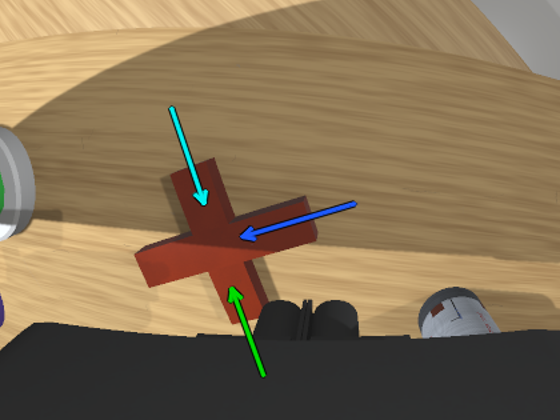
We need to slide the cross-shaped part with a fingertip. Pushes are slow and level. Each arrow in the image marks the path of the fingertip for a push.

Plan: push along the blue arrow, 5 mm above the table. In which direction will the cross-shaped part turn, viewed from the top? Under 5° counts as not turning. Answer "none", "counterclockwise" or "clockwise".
none

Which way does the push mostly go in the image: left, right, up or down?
left

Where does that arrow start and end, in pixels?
From (354, 203) to (242, 236)
